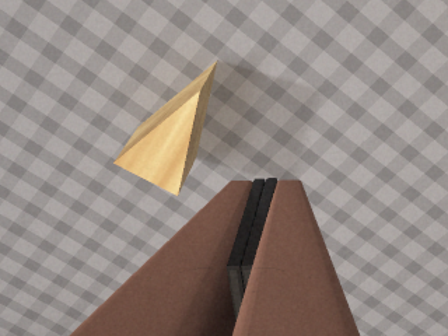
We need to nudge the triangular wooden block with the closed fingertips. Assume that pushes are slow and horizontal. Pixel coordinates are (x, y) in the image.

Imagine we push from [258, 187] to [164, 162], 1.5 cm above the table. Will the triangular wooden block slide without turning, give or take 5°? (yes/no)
no
